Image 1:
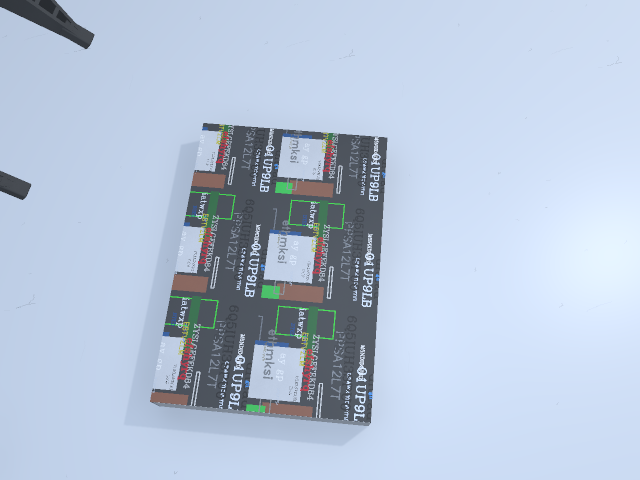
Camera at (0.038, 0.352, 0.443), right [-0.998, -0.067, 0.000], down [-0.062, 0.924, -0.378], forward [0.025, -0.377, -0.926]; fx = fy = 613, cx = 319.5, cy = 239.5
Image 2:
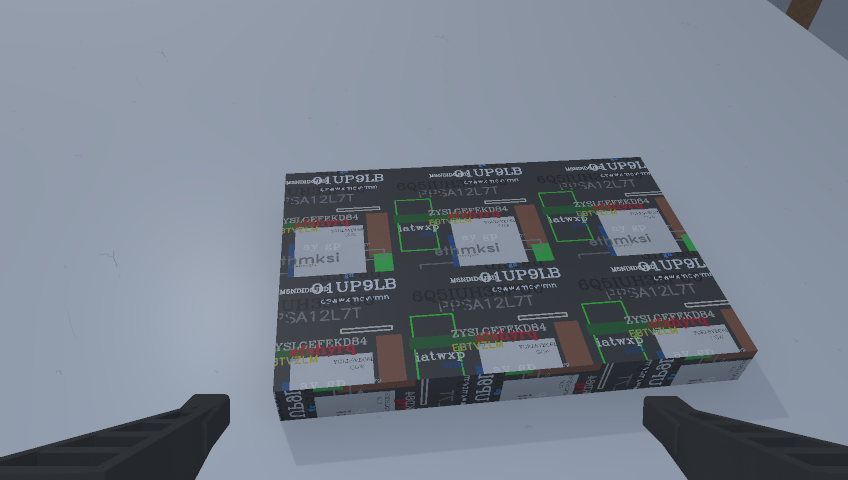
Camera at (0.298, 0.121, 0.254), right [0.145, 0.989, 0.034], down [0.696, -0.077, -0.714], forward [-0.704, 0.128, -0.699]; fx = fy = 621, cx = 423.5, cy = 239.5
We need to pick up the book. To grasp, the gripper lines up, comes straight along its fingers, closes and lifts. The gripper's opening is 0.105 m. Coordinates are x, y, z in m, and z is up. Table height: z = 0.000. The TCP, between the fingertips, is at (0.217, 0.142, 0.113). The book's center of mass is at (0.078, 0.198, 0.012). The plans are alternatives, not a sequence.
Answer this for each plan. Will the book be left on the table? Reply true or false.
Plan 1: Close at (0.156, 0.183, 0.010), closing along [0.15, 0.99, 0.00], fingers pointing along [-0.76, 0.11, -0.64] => true
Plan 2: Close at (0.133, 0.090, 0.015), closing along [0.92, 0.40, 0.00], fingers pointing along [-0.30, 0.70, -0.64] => true
